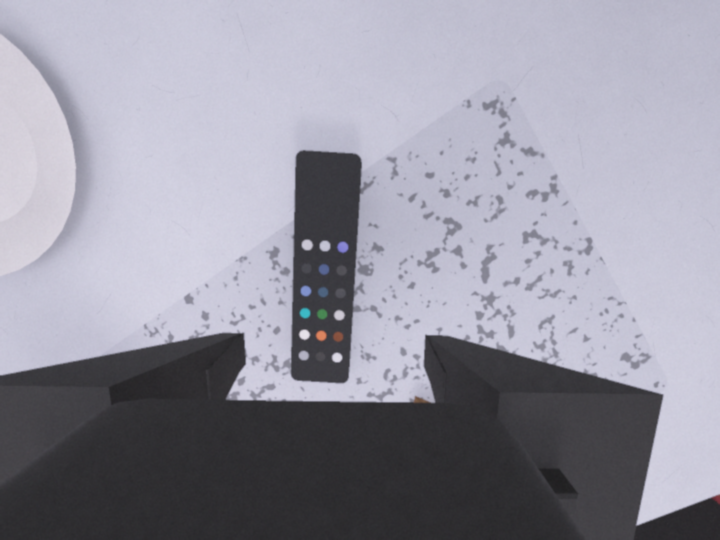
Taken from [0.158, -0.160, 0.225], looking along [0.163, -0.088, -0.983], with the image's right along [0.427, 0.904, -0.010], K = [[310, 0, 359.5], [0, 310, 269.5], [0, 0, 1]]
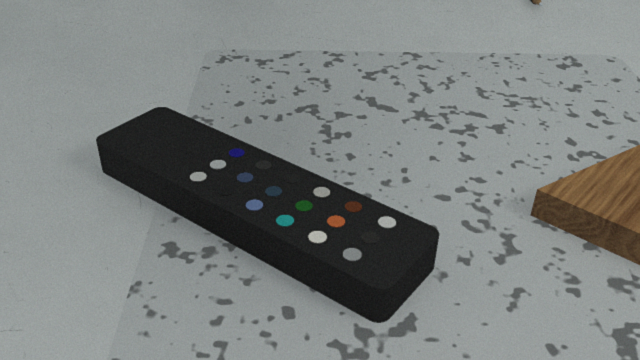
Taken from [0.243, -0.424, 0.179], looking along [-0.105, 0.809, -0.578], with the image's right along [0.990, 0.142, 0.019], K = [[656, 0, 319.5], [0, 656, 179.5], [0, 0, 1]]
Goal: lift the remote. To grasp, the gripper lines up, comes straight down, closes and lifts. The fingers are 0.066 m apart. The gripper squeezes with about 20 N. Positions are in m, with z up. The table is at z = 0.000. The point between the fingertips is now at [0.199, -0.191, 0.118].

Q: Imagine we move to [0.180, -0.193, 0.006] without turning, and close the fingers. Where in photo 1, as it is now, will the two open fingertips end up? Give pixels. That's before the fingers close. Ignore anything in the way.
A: [288, 259] and [380, 260]

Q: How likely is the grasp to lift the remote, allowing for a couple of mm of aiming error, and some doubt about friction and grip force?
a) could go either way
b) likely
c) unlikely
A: b

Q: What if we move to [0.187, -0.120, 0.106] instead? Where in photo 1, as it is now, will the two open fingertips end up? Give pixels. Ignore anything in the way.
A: [405, 234] and [579, 236]

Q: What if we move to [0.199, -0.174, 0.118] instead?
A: [285, 330] and [466, 332]

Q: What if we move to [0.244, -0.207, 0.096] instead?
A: [279, 423] and [420, 425]

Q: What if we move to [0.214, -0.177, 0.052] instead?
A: [320, 312] and [434, 313]
